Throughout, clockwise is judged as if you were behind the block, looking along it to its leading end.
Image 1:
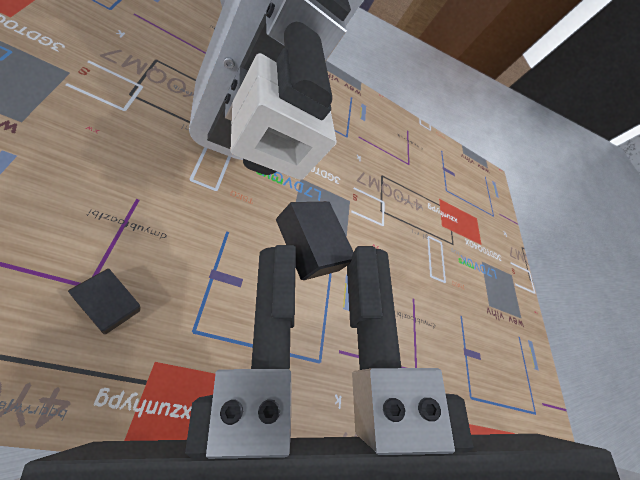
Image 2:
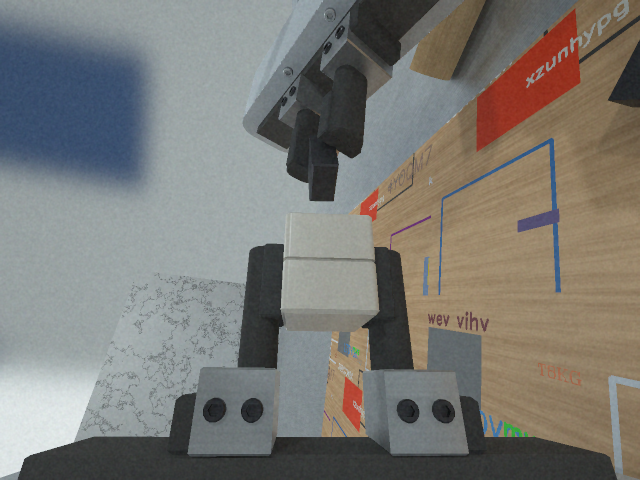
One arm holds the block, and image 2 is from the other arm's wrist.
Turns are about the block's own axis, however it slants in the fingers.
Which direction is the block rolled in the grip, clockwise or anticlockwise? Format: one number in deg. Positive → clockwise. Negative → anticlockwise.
+34

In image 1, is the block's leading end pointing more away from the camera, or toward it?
away

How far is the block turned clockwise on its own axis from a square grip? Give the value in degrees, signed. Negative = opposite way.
+34
